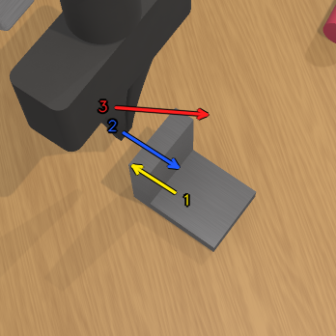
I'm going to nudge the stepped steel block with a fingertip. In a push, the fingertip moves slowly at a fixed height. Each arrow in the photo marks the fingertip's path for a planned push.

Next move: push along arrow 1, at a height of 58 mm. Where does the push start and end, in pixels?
From (174, 192) to (133, 166)

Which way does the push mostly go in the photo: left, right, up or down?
left

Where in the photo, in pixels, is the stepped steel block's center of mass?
(178, 175)

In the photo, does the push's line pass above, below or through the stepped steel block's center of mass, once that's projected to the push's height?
Below it

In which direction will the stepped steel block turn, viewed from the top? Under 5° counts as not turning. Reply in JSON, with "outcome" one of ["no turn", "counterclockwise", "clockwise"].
{"outcome": "clockwise"}
